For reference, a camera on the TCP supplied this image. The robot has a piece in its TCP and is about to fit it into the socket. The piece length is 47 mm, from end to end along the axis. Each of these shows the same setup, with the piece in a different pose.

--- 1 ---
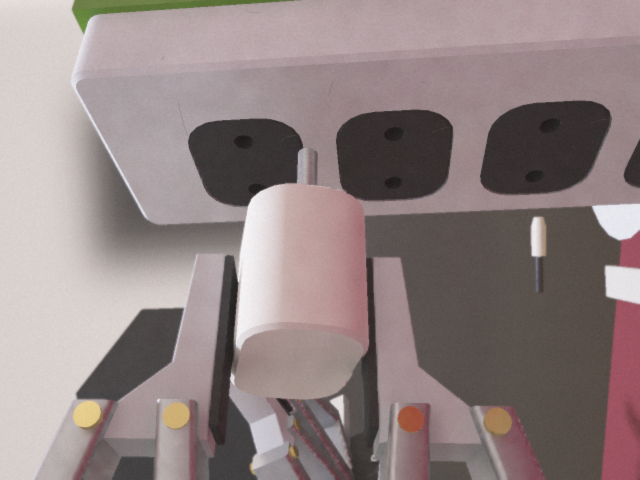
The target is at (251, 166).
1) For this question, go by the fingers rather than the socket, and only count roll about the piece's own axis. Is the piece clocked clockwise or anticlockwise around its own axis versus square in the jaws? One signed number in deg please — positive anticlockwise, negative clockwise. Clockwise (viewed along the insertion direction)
-9.4
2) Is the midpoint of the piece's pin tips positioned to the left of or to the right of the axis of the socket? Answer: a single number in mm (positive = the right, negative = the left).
12
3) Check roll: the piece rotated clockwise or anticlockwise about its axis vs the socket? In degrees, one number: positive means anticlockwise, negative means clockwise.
-15.9
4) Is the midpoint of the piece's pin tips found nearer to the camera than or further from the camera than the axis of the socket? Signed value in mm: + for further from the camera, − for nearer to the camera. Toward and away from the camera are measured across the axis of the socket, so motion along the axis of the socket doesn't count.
-11
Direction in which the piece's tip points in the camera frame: [0.01, -0.84, 0.54]

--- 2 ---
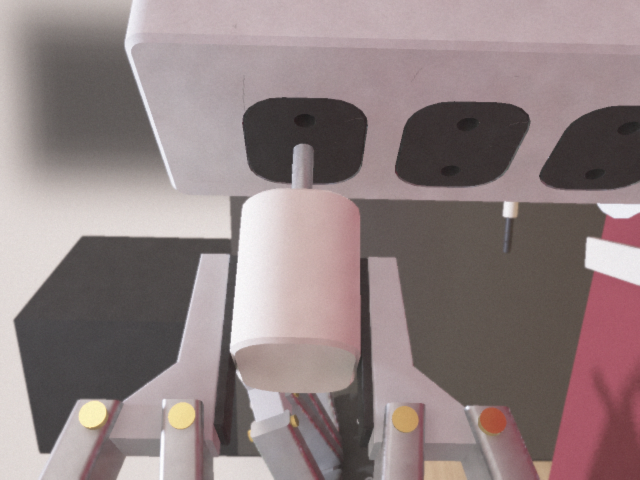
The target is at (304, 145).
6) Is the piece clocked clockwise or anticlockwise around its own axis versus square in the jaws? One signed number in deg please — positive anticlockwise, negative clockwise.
0.0
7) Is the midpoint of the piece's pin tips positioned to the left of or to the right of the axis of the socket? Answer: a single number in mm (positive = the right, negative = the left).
0
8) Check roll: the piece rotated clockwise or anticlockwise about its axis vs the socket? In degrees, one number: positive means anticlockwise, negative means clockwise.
0.0
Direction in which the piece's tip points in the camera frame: [0.02, -0.89, 0.45]

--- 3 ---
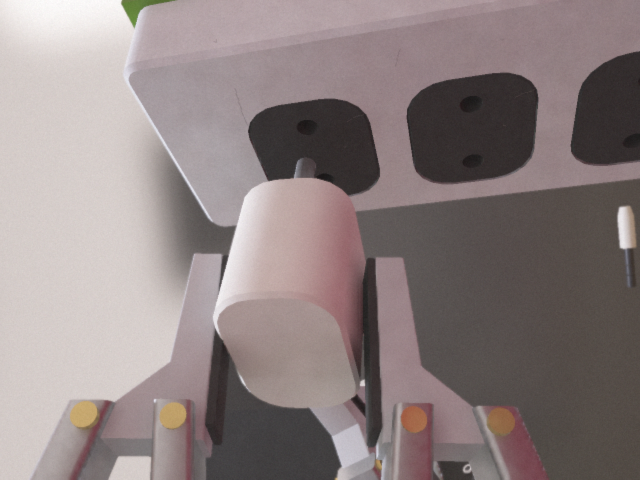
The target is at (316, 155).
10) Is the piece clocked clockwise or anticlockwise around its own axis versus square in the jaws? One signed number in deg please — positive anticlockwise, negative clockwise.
12.4
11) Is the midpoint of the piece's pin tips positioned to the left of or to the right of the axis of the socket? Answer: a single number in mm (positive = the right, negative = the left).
0
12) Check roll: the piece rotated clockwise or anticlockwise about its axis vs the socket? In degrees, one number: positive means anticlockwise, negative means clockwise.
-0.7
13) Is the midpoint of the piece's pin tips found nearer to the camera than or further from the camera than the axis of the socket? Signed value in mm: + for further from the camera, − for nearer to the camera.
6
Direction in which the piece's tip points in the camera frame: [0.10, -0.71, 0.69]

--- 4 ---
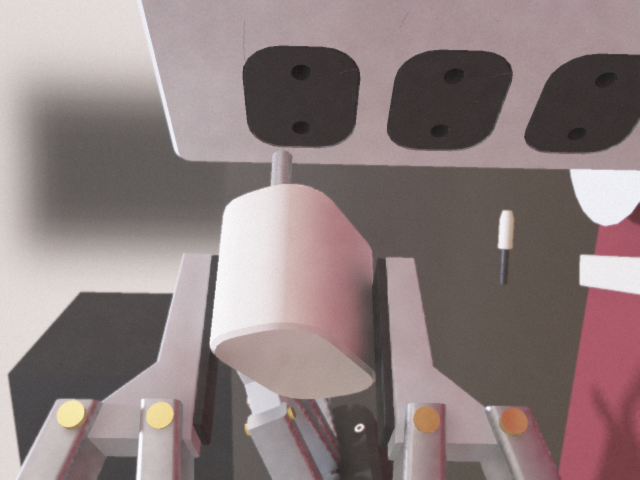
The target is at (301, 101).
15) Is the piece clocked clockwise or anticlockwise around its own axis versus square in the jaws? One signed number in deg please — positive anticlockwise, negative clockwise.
28.4
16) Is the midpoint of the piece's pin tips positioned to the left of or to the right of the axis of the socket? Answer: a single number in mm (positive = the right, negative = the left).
1
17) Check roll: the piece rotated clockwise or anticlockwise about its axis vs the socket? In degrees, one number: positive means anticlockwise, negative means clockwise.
28.4
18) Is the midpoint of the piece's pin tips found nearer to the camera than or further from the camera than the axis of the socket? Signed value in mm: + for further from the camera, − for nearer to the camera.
2
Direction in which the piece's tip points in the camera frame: [0.01, -0.84, 0.54]

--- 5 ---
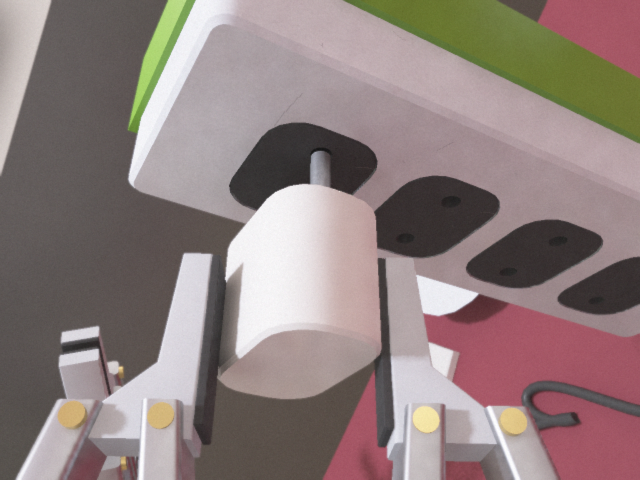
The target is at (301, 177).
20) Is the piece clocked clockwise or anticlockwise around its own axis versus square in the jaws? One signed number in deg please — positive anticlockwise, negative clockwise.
-27.6
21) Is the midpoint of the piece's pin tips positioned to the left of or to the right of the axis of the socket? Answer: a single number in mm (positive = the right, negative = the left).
0
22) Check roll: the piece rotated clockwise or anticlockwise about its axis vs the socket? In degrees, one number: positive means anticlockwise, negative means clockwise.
0.0
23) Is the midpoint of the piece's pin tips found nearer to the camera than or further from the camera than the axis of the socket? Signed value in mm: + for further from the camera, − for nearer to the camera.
0
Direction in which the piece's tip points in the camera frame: [0.01, -0.84, 0.54]

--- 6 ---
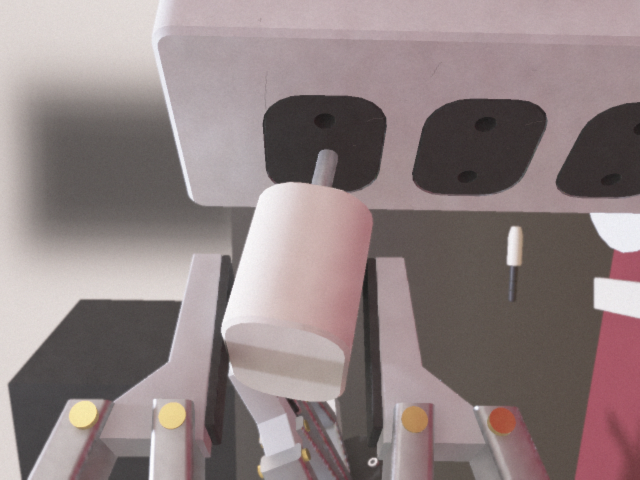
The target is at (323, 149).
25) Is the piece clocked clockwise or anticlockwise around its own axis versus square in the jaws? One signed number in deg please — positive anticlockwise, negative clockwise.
0.0
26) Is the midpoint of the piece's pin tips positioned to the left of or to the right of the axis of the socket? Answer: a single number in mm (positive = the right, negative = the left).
1
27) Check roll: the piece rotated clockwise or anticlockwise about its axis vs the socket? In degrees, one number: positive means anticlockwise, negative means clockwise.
0.0
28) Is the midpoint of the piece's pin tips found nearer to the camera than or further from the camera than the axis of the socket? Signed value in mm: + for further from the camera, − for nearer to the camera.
2
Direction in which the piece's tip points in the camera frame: [0.18, -0.82, 0.54]

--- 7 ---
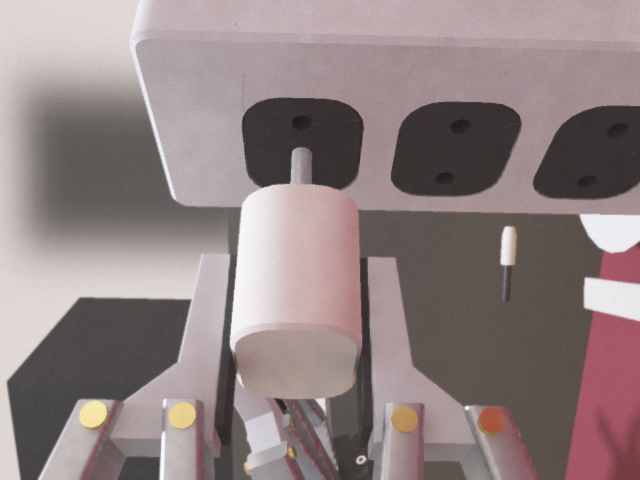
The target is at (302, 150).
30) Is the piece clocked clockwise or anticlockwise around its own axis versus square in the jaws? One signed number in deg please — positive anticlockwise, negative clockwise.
0.0
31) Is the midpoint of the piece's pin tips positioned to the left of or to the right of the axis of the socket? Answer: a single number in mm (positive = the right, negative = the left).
0
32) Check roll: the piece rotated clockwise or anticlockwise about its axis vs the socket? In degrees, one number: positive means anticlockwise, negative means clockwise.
0.0
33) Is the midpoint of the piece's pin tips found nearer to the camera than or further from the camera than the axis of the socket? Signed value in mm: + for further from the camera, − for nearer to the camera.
0
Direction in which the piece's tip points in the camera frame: [0.01, -0.84, 0.54]

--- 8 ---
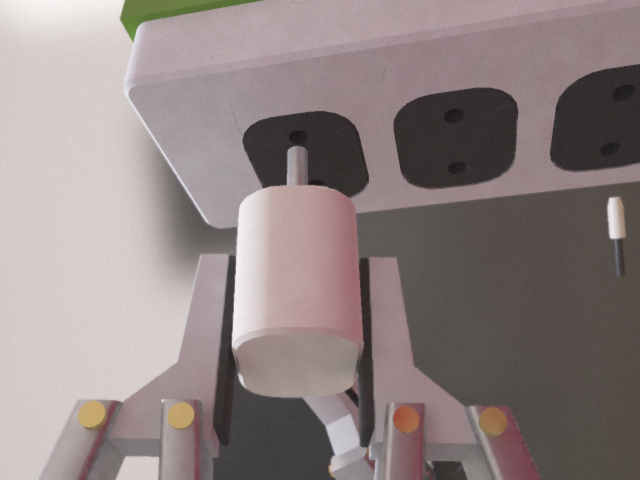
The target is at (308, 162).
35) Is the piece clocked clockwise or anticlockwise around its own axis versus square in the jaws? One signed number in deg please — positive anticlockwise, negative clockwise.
0.0
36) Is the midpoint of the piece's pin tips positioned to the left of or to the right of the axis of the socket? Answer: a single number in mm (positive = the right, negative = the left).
-2
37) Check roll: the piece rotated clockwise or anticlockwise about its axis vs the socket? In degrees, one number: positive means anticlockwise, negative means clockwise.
-13.4
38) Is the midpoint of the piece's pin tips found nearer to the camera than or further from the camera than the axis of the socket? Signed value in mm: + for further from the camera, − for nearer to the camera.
-7
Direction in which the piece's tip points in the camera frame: [-0.02, -0.86, 0.51]
